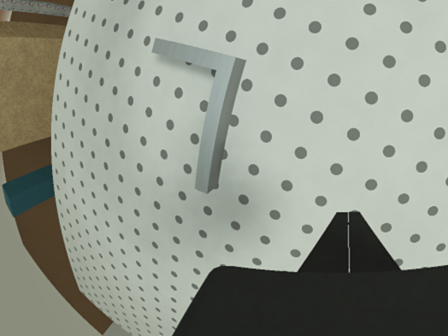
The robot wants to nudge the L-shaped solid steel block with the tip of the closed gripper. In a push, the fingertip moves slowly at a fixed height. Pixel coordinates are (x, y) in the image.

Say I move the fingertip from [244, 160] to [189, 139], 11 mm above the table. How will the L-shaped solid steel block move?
It slides, and turns clockwise by about 30° (seen from above).
